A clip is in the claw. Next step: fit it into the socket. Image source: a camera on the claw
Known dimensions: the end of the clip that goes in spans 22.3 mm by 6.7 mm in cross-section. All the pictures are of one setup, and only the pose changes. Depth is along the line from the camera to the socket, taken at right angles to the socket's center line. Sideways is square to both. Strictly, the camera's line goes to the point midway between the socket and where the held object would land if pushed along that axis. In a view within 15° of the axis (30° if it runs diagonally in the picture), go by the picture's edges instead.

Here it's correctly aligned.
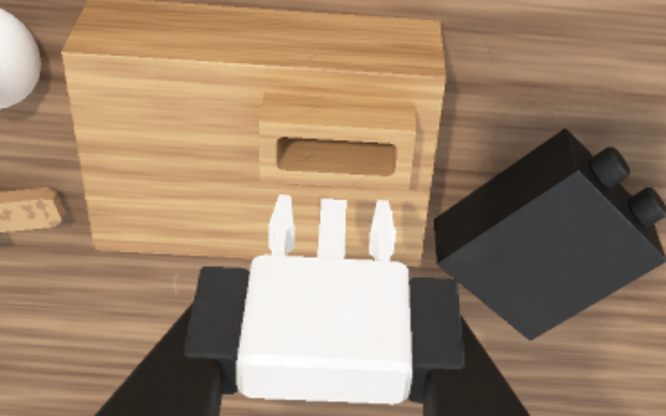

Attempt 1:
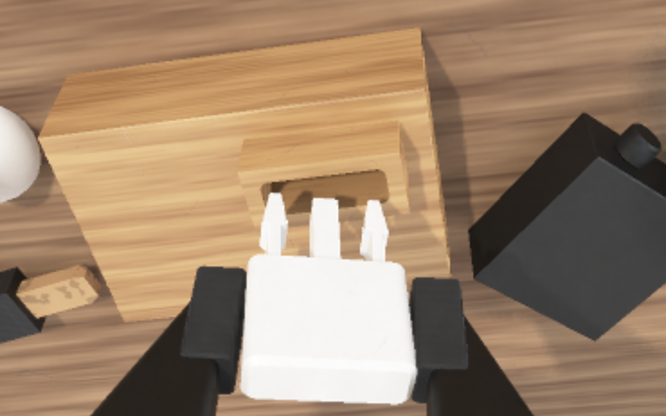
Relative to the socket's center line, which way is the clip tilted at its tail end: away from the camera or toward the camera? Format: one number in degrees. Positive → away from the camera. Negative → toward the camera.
0

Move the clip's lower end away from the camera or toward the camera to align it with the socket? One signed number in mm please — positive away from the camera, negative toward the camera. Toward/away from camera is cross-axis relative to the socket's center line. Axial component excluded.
0

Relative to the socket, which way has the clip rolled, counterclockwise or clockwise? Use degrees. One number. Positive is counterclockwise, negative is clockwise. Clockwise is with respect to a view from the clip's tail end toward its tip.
-17

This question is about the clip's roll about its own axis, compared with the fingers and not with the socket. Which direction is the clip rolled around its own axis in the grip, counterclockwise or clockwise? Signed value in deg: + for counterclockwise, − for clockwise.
-4
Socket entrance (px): (325, 193)

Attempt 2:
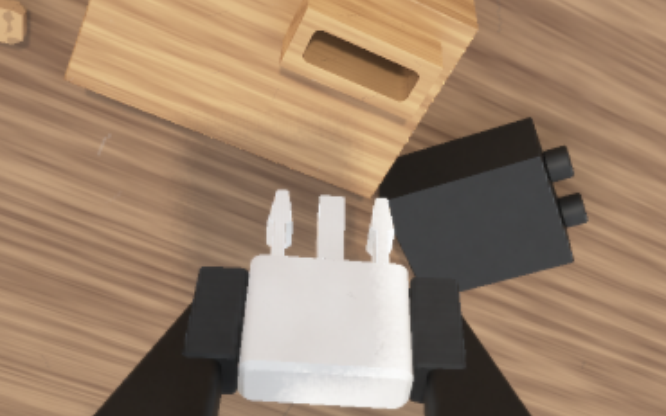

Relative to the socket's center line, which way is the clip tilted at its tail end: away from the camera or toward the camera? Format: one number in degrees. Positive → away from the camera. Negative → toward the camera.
3

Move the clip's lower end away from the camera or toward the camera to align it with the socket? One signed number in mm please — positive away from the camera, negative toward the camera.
-9

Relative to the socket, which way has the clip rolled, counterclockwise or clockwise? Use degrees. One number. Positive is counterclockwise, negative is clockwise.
20

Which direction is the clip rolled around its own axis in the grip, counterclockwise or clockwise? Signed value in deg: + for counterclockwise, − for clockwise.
-3
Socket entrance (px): (361, 66)

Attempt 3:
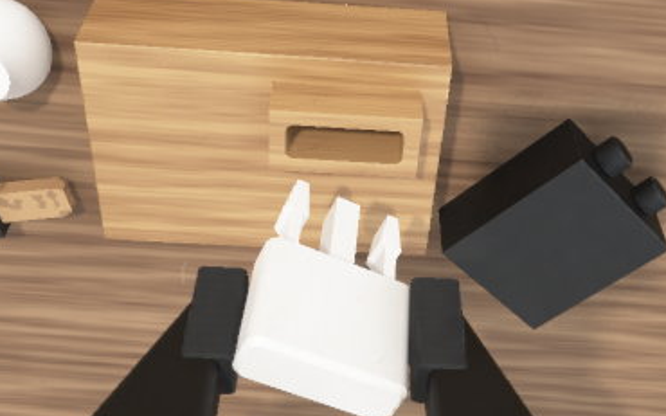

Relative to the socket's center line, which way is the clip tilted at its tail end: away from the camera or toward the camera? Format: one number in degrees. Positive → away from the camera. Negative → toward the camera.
0

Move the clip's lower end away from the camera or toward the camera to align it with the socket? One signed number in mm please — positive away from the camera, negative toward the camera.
0

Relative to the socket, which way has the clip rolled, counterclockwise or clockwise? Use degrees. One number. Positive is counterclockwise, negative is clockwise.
-21

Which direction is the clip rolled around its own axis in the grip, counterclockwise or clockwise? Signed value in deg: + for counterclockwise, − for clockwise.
-21
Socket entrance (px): (344, 145)

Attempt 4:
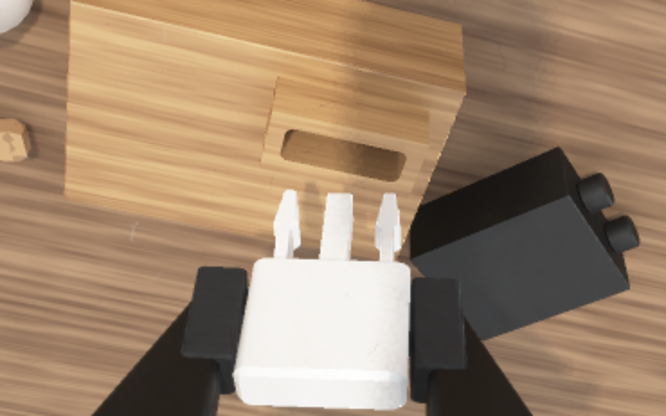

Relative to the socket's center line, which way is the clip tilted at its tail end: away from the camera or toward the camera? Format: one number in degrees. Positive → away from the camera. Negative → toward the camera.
0

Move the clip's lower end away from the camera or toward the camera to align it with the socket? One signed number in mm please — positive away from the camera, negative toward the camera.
0

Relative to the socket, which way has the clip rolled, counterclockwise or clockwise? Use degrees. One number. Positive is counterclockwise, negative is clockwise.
15

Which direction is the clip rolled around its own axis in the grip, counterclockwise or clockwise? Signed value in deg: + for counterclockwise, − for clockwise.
5
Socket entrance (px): (343, 156)

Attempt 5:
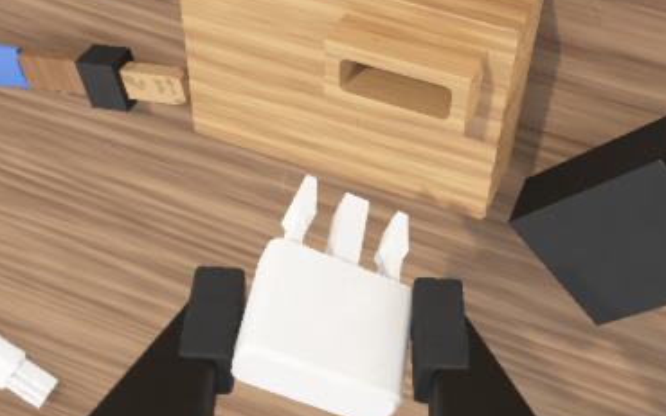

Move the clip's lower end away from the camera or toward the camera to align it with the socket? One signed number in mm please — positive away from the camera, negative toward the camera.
-5

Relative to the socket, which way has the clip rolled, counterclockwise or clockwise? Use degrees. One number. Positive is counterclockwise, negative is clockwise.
-20

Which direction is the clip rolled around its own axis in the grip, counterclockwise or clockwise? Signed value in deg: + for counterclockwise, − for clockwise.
-19
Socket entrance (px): (394, 89)

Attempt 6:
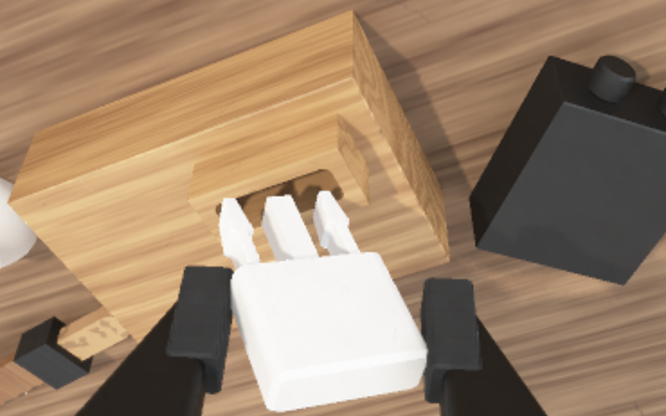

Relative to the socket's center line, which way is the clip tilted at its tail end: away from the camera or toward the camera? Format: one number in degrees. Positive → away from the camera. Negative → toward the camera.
0

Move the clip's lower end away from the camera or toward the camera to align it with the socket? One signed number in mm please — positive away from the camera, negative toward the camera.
2

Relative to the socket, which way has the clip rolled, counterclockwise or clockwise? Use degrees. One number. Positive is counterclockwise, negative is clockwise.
-36

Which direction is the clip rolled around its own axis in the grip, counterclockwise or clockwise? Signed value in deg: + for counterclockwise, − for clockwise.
-10
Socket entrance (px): (279, 202)

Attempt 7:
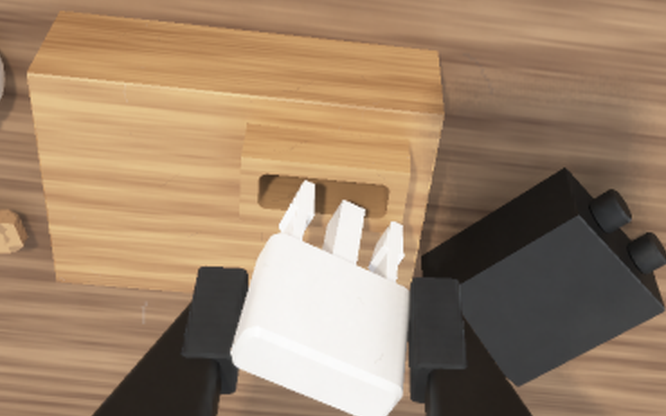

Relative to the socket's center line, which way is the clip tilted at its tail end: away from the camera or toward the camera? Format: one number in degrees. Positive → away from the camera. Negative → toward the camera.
-2

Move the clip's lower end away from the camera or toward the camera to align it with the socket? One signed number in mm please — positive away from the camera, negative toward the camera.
-3

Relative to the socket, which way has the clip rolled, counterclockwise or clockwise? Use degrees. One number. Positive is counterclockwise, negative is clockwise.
-20

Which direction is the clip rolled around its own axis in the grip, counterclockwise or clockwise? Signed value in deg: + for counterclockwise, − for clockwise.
-23
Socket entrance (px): (323, 196)
